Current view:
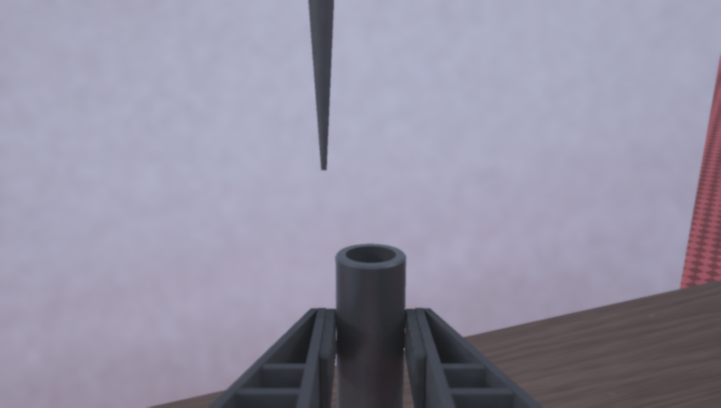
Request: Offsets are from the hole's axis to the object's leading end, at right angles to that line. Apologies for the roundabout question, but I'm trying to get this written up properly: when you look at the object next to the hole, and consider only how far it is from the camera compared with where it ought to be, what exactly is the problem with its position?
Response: It's too far from the camera
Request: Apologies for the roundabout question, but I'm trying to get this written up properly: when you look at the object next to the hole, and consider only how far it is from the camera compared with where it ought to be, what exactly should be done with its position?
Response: Move it closer to the camera
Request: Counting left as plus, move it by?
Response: -8.8 mm
